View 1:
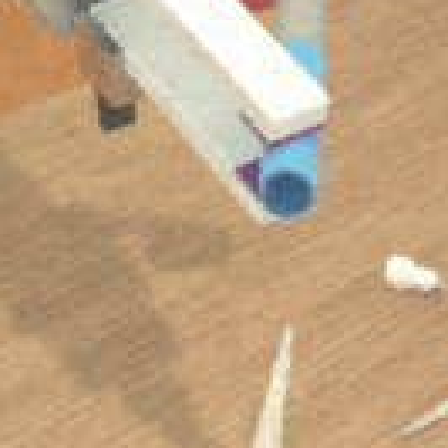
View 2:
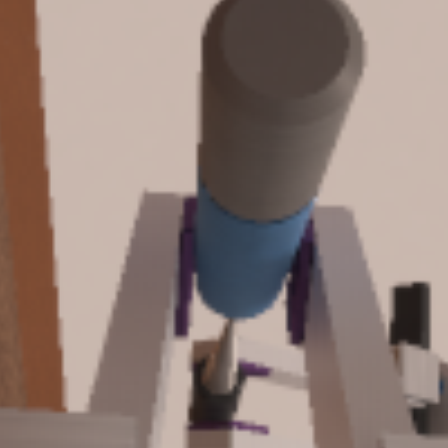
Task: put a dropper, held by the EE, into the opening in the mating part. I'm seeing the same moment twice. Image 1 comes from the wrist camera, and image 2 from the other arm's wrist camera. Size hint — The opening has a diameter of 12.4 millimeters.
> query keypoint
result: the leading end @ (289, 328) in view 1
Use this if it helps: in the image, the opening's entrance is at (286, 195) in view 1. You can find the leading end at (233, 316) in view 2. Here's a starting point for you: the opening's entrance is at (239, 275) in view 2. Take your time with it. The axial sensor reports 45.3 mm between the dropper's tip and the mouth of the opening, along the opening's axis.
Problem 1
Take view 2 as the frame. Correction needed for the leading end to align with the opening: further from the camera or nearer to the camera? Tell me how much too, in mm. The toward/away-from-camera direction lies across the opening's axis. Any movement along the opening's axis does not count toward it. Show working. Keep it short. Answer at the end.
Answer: View 2: leading end at (233, 316), opening at (239, 275)
View 1: leading end at (289, 328), opening at (286, 195)
Let g be the gap along the axis, d the offset away from view 2's camera, and s the offset to the right in view 2
s ≈ 0.4 mm
In view 2 it looks 8.6 mm out along the axis: 0.26 g - 0.97 d = 8.6
In view 1 it looks 28.3 mm out along the axis: 0.63 g - 0.06 d - 0.77 s = 28.3
Solving: g = 45.7 mm, d = 3.4 mm
Answer: 3.4 mm nearer

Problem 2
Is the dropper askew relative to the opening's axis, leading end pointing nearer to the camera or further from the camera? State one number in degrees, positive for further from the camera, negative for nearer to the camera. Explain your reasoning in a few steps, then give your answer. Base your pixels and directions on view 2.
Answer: Leading end at (233, 316)
50 mm back along its center line: (219, 376)
If it were straight, that would be at (224, 358)
The difference has a component of 19.2 px nearer to the camera
At about 3.86 px/mm, that's 19.2 / 3.86 = 5.0 mm
Its rear end leans asin(5.0 / 50) = 6° that way, so its leading end points further from the camera
Answer: 6

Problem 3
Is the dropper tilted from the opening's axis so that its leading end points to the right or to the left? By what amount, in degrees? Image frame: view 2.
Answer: 0°
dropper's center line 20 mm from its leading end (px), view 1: (276, 396)
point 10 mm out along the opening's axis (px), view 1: (284, 222)
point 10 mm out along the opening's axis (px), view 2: (236, 290)
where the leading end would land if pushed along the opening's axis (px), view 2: (244, 258)
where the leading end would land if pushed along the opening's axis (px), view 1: (299, 194)
